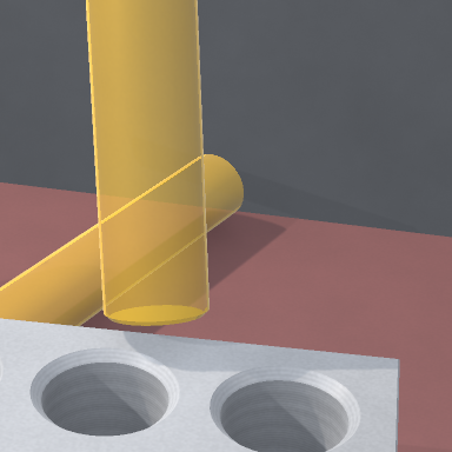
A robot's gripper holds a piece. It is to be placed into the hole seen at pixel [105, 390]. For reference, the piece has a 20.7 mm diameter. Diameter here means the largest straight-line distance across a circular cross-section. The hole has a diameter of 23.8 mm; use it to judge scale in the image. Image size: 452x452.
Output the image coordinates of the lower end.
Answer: (156, 315)

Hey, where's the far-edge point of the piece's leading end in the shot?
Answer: (157, 305)

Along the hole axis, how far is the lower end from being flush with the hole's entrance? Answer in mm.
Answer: 4.5 mm

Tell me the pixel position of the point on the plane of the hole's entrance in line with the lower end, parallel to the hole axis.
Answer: (156, 334)

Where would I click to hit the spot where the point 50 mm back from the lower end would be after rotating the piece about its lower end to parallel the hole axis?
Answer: (162, 76)

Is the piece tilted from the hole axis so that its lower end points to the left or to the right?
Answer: Right

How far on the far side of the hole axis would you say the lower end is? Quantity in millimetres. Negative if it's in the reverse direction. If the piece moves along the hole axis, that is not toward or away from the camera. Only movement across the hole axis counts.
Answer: 18.7

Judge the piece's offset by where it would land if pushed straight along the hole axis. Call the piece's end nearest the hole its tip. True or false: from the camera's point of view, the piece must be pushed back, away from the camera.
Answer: False

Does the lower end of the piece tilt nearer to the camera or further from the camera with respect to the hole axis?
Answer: Nearer

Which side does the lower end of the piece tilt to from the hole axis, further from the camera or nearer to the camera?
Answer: Nearer
